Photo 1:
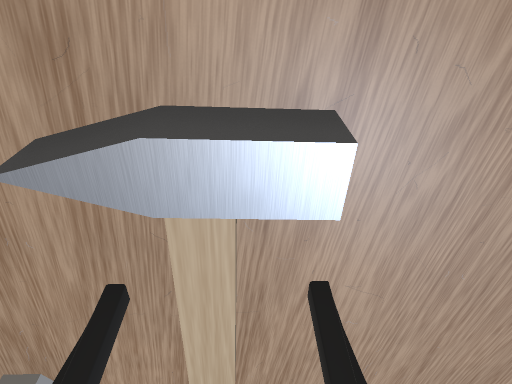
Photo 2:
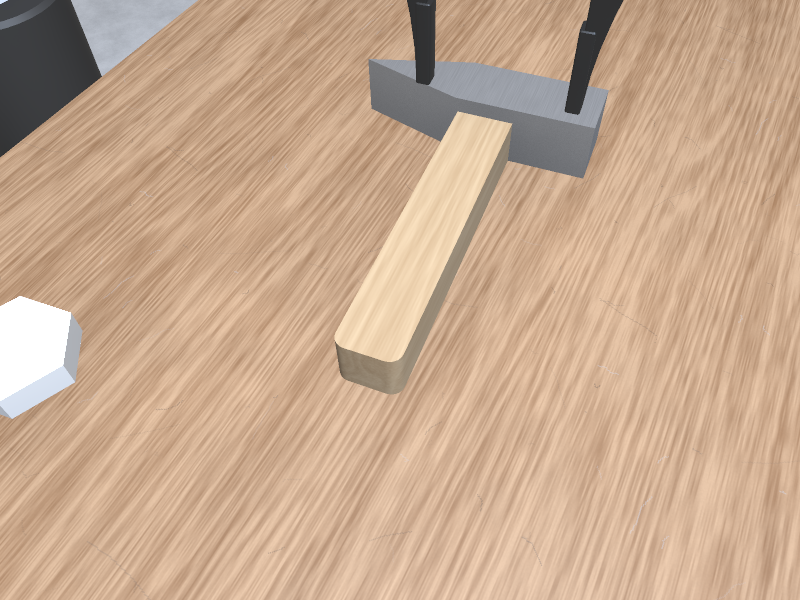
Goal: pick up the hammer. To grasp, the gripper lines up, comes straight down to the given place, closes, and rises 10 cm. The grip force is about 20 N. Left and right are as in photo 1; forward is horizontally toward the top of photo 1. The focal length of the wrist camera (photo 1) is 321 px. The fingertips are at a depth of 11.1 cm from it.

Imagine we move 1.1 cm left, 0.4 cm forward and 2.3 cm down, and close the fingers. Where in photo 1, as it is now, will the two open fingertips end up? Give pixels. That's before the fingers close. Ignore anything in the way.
(115, 237) and (272, 235)

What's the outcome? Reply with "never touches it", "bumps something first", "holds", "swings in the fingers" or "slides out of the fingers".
never touches it

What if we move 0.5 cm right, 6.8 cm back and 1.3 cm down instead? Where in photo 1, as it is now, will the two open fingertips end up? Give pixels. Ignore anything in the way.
(176, 360) and (301, 357)

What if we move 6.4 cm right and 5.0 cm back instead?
(303, 364) and (444, 361)

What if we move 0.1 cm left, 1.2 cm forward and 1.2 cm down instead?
(128, 241) and (303, 239)

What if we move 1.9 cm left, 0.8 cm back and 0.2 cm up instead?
(76, 312) and (253, 309)

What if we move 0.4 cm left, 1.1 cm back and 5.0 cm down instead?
(155, 224) and (281, 222)

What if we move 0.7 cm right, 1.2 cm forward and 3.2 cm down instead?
(163, 208) and (315, 206)

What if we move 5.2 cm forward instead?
(83, 153) and (326, 152)
